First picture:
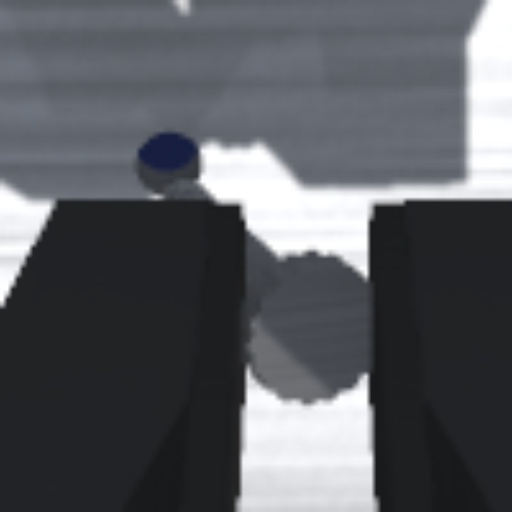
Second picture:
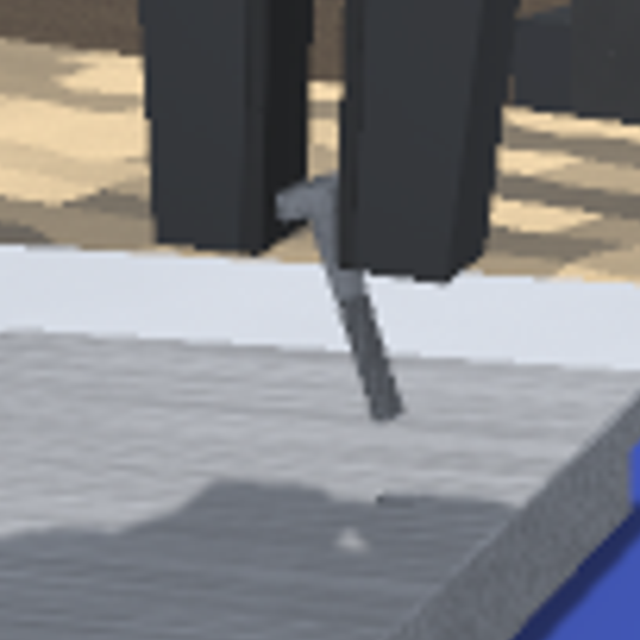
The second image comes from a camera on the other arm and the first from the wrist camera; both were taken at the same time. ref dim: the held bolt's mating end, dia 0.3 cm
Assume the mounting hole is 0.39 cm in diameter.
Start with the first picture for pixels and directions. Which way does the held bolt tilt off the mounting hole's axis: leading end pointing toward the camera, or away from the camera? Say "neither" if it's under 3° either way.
neither
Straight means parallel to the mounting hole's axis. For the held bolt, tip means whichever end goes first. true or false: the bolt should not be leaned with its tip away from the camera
false
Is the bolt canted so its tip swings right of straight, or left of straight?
Left
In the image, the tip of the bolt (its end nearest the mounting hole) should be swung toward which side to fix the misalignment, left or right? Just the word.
right
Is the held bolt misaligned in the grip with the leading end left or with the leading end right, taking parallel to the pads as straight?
left
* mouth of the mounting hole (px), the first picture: (169, 164)
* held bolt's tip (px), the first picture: (182, 204)
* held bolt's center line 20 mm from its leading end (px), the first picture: (316, 333)
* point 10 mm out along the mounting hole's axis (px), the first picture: (175, 222)
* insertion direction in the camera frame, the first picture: [-0.08, -0.15, 0.99]
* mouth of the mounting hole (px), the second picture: (398, 499)
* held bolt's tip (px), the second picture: (389, 418)
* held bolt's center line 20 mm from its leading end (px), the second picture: (315, 183)
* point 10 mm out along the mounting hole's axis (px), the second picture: (394, 383)
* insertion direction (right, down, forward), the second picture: [0.04, 0.88, 0.47]
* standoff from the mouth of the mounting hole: 7.0 mm
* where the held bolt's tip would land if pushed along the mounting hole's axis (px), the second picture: (392, 498)
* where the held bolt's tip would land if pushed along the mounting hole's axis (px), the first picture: (177, 164)
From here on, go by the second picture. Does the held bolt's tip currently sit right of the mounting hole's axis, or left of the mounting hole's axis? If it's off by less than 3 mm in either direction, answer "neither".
neither
